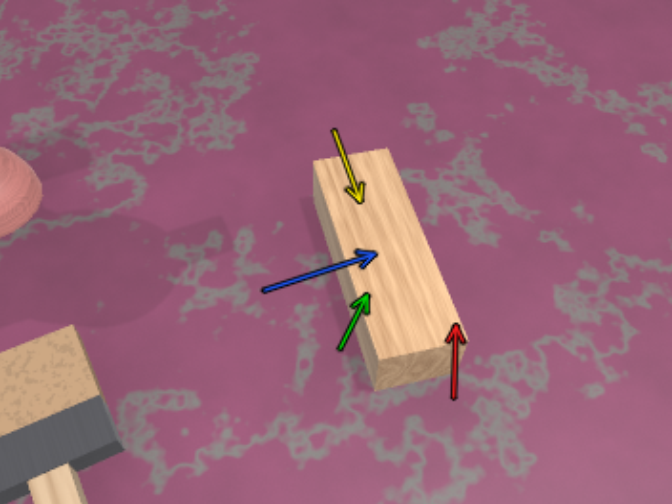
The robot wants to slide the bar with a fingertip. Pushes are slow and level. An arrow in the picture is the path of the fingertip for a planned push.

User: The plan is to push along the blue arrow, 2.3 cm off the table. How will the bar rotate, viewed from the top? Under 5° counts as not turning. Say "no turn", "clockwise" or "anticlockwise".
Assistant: no turn
